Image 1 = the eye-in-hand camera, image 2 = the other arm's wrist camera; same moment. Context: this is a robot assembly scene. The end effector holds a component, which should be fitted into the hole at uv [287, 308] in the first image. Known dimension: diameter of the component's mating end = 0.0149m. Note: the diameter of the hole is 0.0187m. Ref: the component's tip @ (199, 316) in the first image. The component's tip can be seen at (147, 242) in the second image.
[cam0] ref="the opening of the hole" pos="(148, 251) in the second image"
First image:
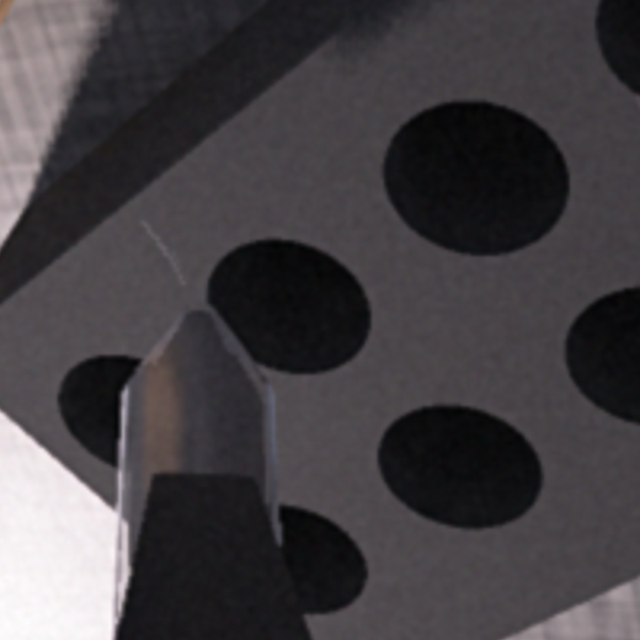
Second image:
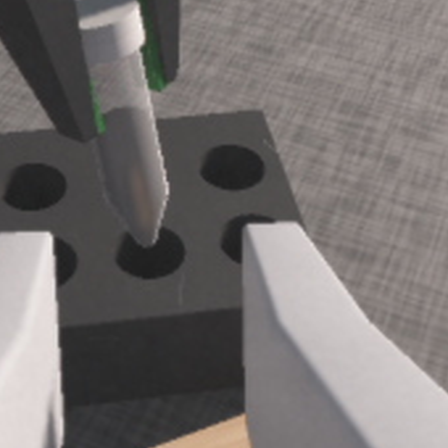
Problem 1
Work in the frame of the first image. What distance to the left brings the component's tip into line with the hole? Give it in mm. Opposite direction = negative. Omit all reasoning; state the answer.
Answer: -8.3
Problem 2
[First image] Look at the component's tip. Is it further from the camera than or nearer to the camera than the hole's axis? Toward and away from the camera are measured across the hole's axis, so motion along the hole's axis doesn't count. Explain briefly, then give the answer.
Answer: The first image: tip at (199, 316), hole at (287, 308)
The second image: tip at (147, 242), hole at (148, 251)
Let g be the gap along the axis, d the offset away from the first image's camera, and s the offset to the right in the first image
s ≈ -8.3 mm
In the first image it looks 4.2 mm out along the axis: 0.64 g + 0.77 d + 0.02 s = 4.2
In the second image it looks -0.4 mm across the axis (right is positive): 0.82 d - 0.57 s = -0.4
Solving: g = 14.4 mm, d = -6.3 mm
Answer: Nearer
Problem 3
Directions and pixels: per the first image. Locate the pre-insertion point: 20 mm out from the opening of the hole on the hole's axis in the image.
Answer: (240, 423)
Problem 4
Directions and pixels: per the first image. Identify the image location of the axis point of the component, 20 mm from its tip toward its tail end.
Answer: (198, 451)
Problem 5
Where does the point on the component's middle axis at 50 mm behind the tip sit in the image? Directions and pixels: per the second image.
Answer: (106, 58)
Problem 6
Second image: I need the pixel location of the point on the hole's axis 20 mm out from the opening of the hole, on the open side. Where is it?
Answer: (150, 195)
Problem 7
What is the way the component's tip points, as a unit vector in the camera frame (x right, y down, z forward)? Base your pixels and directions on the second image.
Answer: [0.18, 0.86, 0.47]
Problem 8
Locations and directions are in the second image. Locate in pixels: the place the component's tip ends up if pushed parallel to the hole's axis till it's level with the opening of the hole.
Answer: (146, 282)
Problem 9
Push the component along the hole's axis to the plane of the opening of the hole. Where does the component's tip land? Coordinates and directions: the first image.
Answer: (236, 237)
